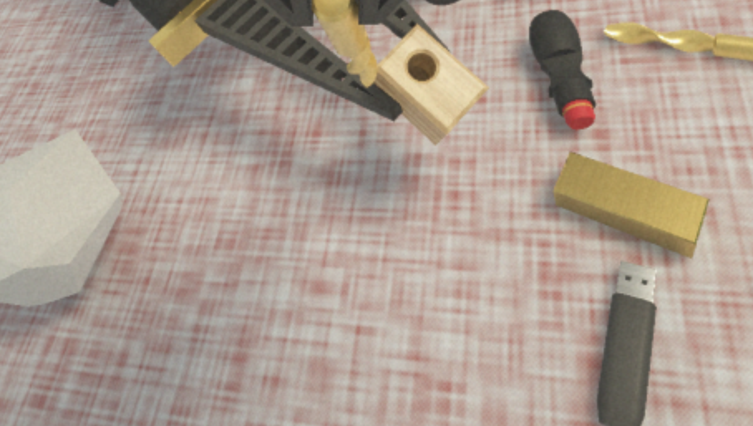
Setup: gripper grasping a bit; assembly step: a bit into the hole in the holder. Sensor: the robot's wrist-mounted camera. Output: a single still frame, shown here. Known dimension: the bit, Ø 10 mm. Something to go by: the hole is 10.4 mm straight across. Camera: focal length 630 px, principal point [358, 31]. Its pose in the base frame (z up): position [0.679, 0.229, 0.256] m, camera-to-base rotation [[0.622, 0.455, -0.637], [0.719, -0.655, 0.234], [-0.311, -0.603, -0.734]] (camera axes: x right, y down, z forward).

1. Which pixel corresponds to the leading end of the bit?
[365, 73]
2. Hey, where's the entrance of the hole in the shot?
[422, 66]
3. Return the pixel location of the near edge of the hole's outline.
[417, 79]
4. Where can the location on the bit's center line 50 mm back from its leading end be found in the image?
[348, 35]
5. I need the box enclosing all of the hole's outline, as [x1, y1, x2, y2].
[407, 52, 436, 80]
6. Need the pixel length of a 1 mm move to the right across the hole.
2.9
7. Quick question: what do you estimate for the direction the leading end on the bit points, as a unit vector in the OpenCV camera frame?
[0.10, 0.27, 0.96]
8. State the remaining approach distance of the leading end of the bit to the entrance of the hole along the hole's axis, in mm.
1.5 mm
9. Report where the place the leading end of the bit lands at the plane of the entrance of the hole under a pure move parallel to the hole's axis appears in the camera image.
[365, 74]
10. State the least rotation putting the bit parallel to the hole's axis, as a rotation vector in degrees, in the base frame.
[-6, 3, 3]
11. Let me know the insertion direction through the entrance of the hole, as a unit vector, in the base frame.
[-0.48, 0.00, -0.88]
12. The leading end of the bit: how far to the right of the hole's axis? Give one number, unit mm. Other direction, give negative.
-18.0
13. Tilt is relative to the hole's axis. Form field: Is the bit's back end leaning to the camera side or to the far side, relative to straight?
The back end leans 4.6° to the camera side.
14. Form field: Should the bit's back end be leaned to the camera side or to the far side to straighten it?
The back end should be leaned 4.6° to the far side.
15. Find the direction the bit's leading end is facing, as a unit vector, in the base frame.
[-0.42, 0.12, -0.90]
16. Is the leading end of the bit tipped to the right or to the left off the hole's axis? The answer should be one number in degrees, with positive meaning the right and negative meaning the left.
+6.3
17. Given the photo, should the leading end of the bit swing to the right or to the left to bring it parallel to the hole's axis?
Left
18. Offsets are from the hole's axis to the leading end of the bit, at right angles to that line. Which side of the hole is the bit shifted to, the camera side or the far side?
The camera side, 8.9 mm.
